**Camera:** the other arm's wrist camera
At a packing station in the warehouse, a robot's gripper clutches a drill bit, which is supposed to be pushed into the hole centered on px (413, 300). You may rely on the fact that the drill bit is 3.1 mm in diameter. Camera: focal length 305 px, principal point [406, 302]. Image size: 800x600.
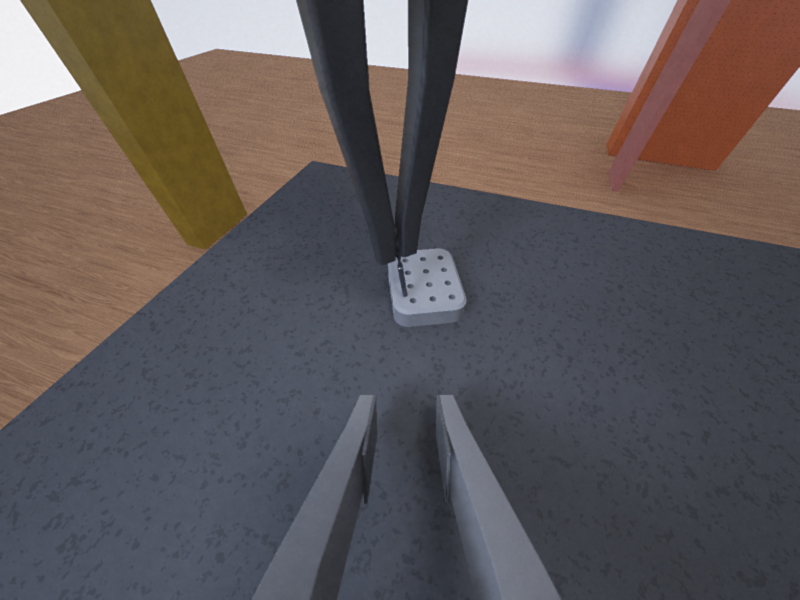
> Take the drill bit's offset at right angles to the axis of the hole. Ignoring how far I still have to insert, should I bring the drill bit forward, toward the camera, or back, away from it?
I should bring it forward.

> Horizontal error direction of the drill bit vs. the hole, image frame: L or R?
L

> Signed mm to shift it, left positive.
-4.8 mm

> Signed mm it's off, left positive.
4.8 mm

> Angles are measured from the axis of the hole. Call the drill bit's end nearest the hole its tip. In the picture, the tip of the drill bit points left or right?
right

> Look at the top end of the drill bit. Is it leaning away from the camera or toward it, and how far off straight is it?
Away from the camera, 2 degrees
